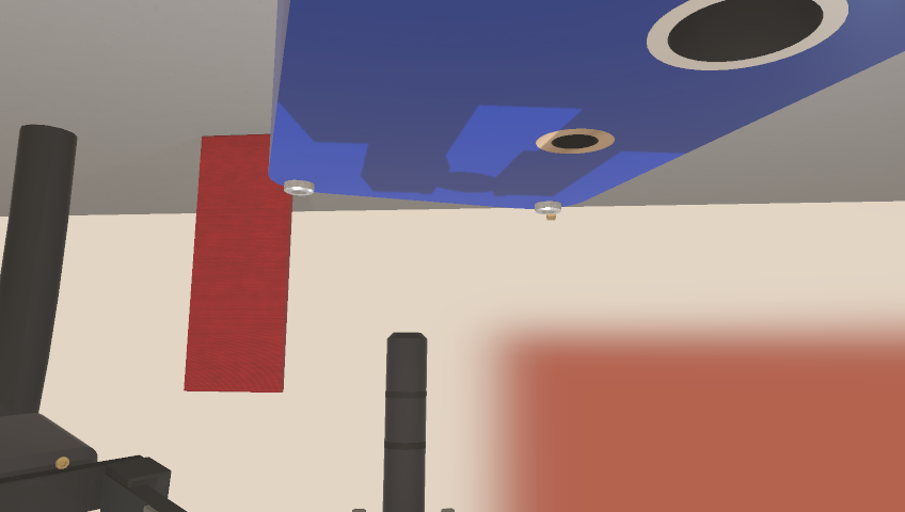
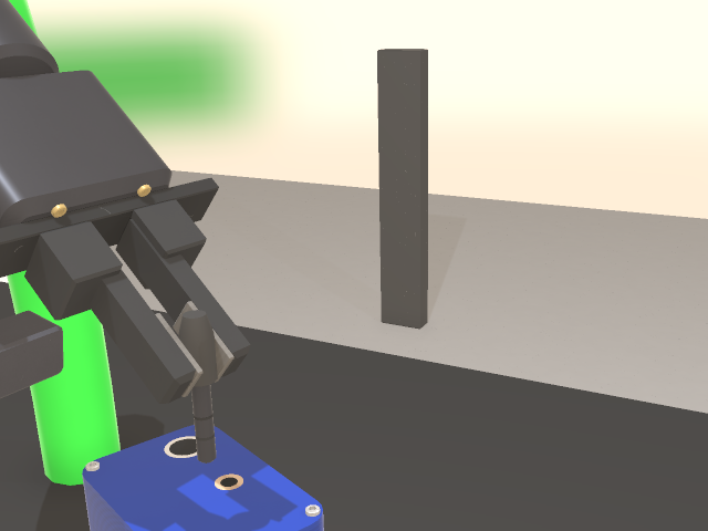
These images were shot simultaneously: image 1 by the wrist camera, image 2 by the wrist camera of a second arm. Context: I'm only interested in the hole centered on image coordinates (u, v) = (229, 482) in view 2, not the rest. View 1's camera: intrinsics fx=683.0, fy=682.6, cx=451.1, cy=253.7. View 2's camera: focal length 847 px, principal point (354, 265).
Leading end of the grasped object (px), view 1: (407, 332)
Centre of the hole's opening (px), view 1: (574, 141)
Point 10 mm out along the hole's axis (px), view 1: (576, 210)
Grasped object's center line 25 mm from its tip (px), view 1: (403, 498)
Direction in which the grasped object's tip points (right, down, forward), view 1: [0.01, -0.99, 0.16]
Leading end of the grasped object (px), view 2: (207, 459)
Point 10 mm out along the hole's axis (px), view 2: (227, 458)
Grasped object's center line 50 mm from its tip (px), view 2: (195, 322)
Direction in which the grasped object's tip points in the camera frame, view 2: [0.02, 0.95, 0.31]
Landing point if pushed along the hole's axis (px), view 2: (213, 527)
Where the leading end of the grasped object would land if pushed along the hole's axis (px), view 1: (410, 169)
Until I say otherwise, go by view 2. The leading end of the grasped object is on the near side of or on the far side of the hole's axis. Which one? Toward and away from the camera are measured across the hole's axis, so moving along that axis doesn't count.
Near side
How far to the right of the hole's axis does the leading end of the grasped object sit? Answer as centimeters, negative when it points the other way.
-0.70
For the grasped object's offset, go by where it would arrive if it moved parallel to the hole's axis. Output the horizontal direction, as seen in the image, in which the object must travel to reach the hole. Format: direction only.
right
